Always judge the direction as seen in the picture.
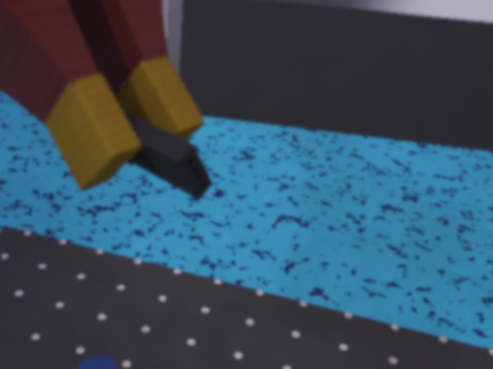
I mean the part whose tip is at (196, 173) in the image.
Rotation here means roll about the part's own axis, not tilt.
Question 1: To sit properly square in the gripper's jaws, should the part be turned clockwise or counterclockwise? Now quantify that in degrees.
29 degrees clockwise
